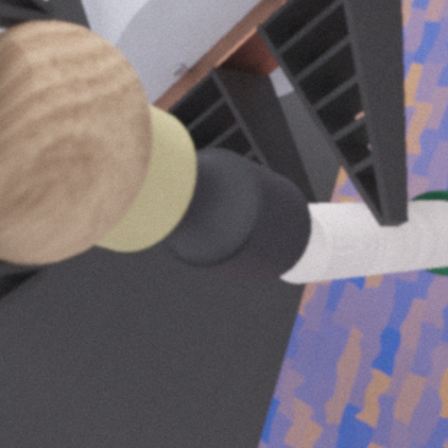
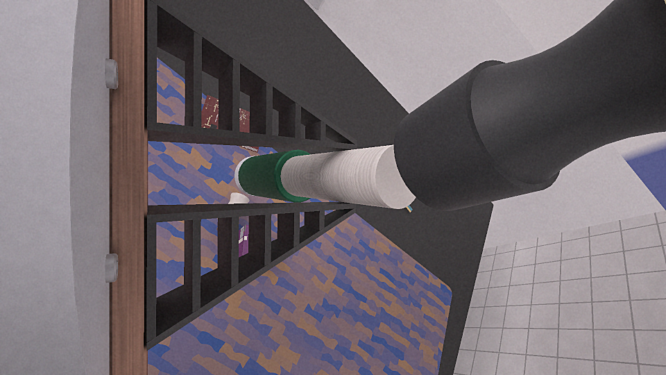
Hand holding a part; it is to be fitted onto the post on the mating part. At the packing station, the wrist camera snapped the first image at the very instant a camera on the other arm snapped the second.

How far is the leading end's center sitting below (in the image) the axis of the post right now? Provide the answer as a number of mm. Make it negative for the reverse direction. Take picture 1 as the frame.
-4
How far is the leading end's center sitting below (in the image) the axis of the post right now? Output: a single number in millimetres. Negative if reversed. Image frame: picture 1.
-4
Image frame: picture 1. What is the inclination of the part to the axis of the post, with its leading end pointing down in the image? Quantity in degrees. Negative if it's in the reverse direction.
13
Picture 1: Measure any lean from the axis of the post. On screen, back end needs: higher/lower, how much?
Lower, 13°
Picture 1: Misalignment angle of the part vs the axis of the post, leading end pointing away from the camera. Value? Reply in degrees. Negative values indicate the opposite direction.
12
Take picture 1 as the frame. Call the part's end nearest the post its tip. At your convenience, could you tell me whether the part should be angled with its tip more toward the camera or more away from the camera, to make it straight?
Toward
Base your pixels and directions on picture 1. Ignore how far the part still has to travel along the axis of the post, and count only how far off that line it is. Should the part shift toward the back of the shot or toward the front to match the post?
Toward the back
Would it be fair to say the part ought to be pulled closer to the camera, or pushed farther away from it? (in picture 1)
pushed
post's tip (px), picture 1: [292, 243]
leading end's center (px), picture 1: [256, 226]
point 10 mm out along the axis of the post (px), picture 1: [259, 245]
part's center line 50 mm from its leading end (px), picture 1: [88, 161]
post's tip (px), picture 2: [399, 176]
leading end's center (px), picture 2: [436, 159]
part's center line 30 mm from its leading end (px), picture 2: [605, 83]
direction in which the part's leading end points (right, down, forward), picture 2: [-0.41, 0.25, 0.87]
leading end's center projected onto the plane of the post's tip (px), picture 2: [392, 161]
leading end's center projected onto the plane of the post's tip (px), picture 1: [300, 224]
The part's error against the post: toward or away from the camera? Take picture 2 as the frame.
Toward
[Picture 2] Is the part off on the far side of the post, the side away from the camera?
No
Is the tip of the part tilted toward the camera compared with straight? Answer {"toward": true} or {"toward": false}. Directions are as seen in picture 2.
{"toward": false}
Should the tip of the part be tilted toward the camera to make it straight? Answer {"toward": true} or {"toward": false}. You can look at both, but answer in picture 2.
{"toward": true}
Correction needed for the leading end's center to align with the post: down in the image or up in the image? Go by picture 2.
down
